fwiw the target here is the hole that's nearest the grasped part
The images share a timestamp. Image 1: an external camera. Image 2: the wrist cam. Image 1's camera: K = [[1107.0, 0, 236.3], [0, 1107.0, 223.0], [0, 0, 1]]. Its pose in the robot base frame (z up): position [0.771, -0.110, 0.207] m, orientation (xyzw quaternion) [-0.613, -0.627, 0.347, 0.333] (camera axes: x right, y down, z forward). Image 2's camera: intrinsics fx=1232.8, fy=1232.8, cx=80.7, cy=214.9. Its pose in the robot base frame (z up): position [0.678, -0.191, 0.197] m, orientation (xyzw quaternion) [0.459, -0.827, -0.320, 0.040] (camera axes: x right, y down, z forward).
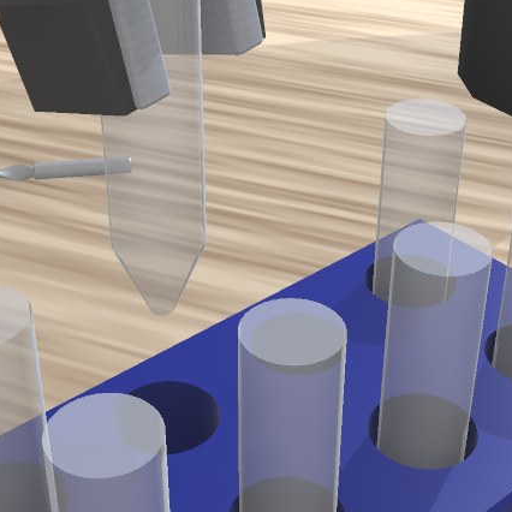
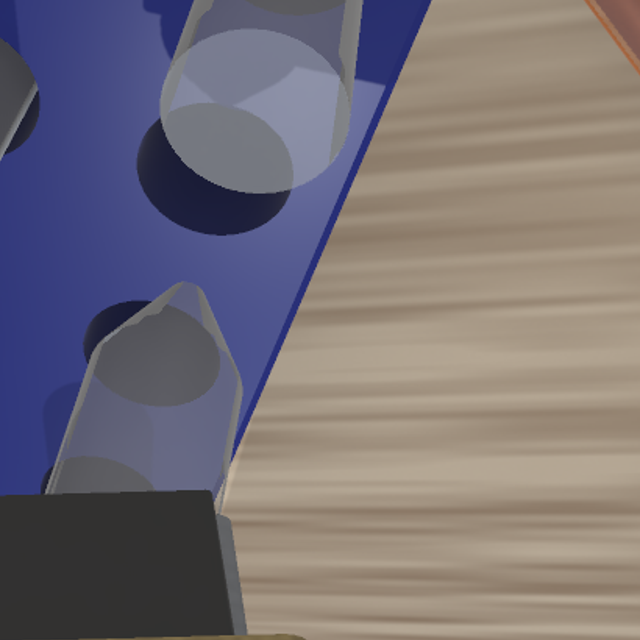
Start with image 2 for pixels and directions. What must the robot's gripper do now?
It's lined up and straight, so slide it straight in.
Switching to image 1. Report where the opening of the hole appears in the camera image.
[166, 416]
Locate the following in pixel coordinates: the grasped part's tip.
[162, 308]
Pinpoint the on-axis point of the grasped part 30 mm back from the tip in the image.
[154, 160]
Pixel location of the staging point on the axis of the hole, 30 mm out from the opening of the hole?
[159, 286]
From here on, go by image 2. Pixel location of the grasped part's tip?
[187, 296]
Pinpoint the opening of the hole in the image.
[213, 171]
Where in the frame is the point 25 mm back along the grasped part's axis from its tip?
[145, 456]
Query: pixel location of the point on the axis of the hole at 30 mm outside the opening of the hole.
[174, 320]
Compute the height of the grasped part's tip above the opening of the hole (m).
0.0242 m
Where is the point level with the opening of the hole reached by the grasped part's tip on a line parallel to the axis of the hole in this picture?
[217, 179]
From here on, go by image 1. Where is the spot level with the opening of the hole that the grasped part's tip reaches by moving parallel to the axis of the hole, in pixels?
[168, 412]
